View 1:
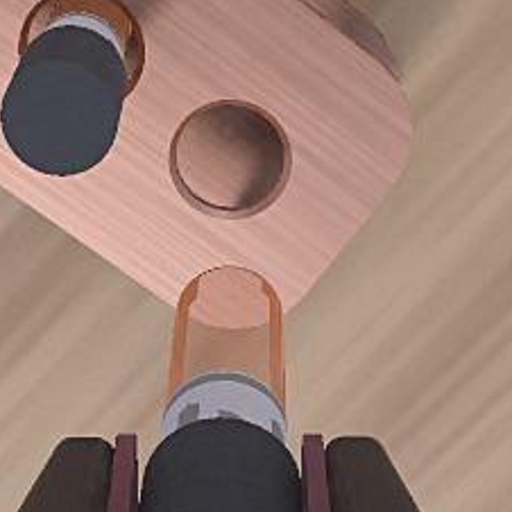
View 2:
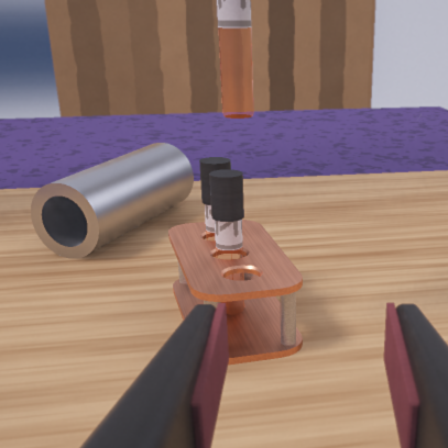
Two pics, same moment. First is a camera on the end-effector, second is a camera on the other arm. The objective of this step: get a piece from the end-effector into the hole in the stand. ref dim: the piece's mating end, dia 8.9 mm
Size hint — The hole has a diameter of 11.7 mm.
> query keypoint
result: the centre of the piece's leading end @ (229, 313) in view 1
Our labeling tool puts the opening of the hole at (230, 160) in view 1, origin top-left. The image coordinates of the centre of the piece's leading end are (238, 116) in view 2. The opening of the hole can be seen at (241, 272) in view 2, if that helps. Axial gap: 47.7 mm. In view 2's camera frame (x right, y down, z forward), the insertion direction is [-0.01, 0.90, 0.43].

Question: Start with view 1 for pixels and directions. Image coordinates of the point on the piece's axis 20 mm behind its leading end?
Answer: (225, 409)
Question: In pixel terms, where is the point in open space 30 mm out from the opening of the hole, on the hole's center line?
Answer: (229, 252)
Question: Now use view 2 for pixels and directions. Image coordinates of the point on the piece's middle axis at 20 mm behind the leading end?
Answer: (235, 41)
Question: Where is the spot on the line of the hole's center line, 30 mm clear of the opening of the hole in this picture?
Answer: (238, 178)
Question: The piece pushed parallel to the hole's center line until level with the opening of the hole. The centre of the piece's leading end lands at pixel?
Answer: (243, 272)
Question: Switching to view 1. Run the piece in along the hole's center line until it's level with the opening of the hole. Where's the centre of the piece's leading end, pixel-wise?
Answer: (231, 153)
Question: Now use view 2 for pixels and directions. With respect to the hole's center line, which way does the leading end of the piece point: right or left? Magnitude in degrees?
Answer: 0°
